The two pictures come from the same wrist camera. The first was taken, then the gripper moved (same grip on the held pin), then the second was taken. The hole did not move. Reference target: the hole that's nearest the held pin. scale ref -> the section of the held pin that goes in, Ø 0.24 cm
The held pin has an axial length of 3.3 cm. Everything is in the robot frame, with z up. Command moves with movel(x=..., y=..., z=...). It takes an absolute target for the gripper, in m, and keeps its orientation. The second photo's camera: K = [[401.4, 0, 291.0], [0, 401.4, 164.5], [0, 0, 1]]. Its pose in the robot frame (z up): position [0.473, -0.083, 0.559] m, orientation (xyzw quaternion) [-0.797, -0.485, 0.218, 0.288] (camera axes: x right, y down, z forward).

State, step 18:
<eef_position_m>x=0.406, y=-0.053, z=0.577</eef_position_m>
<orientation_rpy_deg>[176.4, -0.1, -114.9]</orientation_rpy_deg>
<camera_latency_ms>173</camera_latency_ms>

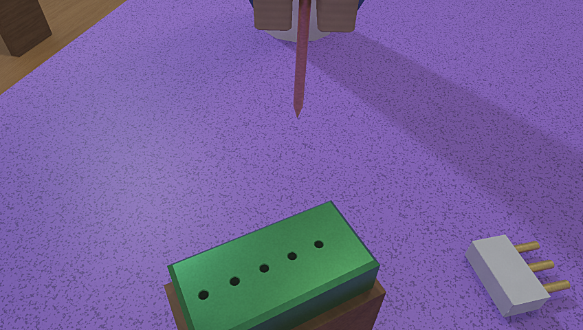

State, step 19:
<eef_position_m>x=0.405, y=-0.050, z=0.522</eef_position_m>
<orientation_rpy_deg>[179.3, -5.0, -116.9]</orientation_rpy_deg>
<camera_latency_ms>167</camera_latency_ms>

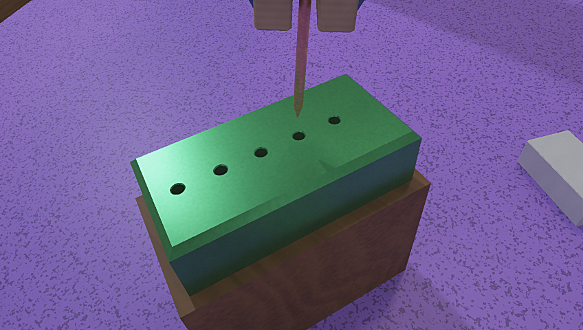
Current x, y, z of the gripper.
x=0.405, y=-0.050, z=0.522
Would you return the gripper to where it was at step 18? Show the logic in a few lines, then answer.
Now at x=0.405, y=-0.050, z=0.522
Move by x=0.001, y=-0.003, z=0.055
x: 0.405 + 0.001 = 0.406
y: -0.050 - 0.003 = -0.053
z: 0.522 + 0.055 = 0.577
Answer: movel(x=0.406, y=-0.053, z=0.577)
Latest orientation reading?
[179.3, -5.0, -116.9]
